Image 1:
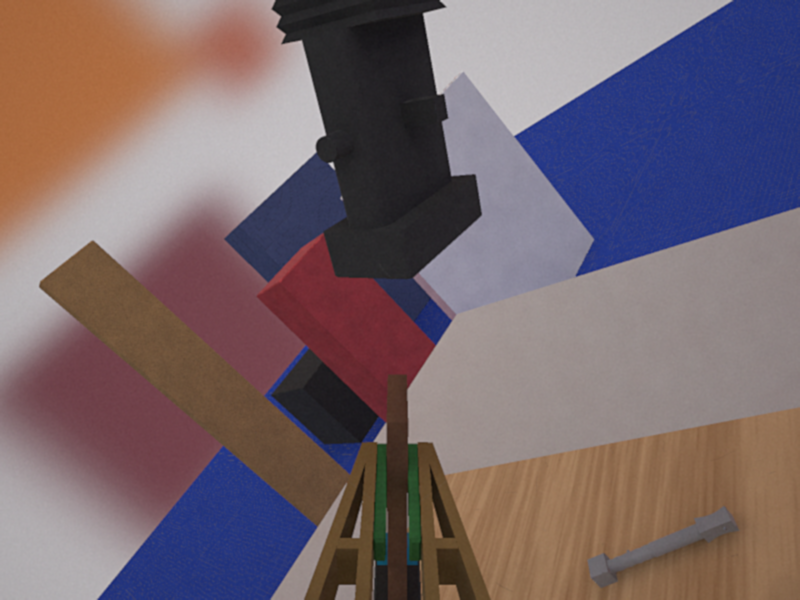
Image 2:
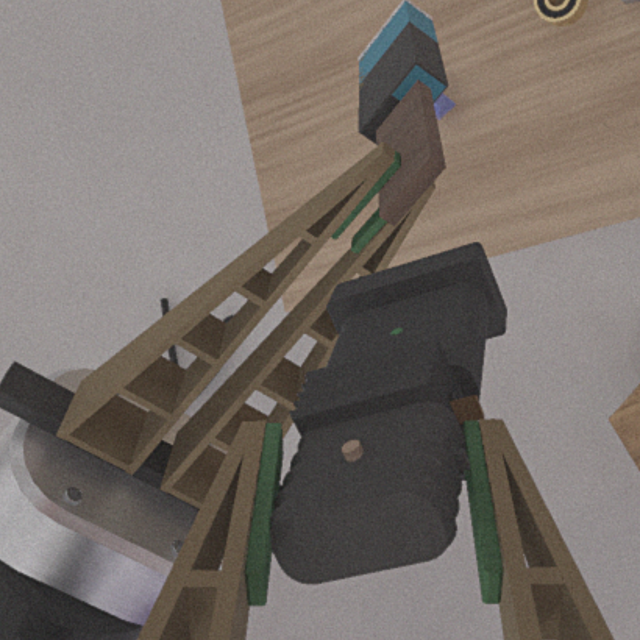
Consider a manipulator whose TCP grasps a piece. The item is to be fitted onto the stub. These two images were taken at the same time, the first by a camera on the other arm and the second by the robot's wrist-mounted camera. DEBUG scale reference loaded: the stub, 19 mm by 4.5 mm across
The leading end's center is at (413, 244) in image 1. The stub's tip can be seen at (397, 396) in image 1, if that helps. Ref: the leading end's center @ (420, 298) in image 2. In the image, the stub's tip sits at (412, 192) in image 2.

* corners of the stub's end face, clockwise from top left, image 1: (387, 374), (406, 374), (408, 422), (386, 422)
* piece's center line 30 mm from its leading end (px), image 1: (378, 76)
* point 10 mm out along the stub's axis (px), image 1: (397, 356)
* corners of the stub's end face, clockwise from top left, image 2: (430, 156), (446, 167), (394, 226), (379, 216)
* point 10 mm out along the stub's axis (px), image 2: (414, 212)
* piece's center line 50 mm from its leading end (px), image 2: (379, 452)
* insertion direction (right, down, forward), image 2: [-0.01, -0.46, 0.89]
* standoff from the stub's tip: 36.3 mm
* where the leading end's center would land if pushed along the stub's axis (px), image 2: (411, 212)
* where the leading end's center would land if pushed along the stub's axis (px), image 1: (411, 407)

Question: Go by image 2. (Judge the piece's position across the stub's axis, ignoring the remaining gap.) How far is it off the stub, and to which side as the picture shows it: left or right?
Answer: 0.7 mm to the left

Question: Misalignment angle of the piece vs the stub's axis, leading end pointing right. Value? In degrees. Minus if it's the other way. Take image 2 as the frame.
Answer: +9.4

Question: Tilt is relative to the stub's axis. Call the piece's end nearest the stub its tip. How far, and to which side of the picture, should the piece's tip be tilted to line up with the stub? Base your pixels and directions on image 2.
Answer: 9.4° to the left

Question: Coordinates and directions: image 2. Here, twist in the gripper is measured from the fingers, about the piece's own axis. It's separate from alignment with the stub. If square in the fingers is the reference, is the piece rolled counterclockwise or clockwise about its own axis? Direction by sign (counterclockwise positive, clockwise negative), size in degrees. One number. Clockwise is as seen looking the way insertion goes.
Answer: +21.9

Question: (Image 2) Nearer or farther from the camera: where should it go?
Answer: nearer

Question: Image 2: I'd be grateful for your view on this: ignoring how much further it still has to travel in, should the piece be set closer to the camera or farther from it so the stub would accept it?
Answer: closer

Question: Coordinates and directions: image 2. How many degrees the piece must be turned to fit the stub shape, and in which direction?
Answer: 30.0° counterclockwise

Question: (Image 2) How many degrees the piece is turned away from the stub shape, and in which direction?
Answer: 30.0° clockwise

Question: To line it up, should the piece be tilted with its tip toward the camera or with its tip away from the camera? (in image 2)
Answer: Tilt it 7.6° with its tip toward the camera.

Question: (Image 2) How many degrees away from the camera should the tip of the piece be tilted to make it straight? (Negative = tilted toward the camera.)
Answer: -7.6°
